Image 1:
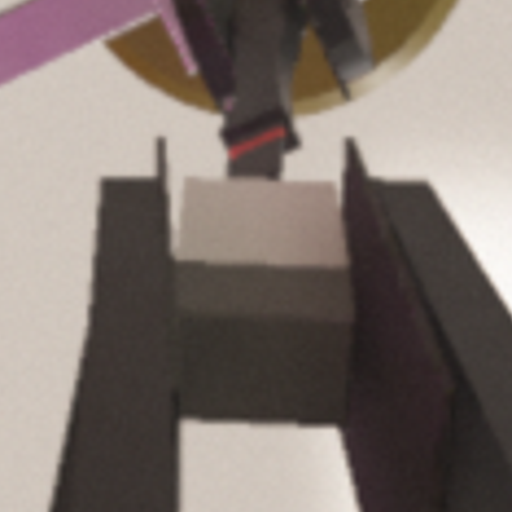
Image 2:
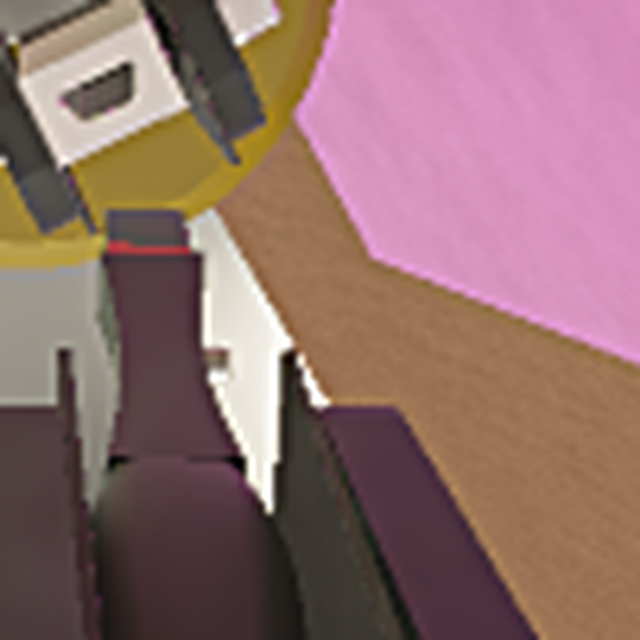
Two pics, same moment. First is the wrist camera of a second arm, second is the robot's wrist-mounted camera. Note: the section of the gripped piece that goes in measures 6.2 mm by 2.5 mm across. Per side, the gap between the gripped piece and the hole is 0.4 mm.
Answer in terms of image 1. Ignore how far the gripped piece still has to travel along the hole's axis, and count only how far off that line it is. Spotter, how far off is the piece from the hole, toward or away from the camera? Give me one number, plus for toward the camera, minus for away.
-6.1 mm
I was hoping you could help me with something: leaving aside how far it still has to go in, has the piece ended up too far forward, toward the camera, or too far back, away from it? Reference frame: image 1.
back
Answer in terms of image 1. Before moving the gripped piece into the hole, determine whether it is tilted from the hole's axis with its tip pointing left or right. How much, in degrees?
Left, 1°
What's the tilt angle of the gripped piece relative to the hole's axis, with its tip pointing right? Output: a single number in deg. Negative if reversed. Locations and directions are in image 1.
-1
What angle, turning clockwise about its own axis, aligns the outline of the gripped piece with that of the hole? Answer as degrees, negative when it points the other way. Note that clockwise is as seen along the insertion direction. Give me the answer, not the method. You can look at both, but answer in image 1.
-27
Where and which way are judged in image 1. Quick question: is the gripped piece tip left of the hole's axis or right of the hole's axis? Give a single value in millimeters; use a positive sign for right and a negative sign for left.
-0.1
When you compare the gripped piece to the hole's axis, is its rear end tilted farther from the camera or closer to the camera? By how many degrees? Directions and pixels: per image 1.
Farther, 1°
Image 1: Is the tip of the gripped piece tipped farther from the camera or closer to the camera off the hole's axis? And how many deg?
Closer, 1°
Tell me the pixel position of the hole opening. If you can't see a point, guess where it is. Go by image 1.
[258, 228]
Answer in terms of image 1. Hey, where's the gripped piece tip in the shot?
[256, 190]
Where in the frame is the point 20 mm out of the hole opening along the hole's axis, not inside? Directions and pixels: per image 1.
[257, 142]
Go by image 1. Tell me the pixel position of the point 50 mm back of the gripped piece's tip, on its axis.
[266, 51]
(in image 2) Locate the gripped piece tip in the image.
[144, 225]
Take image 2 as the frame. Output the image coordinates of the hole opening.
[102, 93]
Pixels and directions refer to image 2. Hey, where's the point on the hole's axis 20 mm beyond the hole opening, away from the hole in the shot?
[110, 143]
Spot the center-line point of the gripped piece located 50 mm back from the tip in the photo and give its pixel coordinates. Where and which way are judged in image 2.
[171, 475]
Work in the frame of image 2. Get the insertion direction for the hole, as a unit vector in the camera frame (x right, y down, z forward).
[0.01, -0.34, 0.94]
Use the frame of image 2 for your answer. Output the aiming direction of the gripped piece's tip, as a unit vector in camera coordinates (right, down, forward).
[0.02, -0.37, 0.93]
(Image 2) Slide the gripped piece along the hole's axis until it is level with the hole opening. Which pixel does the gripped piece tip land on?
[131, 157]
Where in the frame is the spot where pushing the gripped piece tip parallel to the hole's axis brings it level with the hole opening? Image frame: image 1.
[257, 298]
